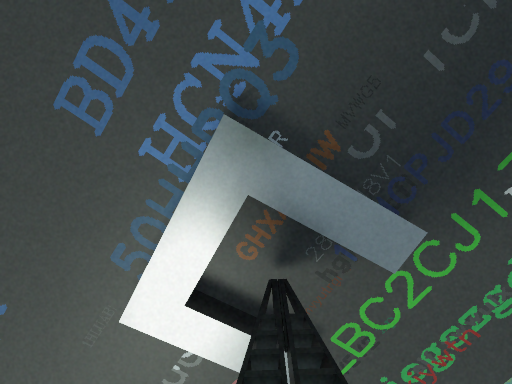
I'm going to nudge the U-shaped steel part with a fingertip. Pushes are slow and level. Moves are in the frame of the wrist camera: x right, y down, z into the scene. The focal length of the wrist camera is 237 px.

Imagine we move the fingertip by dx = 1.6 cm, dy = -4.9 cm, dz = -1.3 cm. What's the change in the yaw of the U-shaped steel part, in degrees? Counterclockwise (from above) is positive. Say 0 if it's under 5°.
8
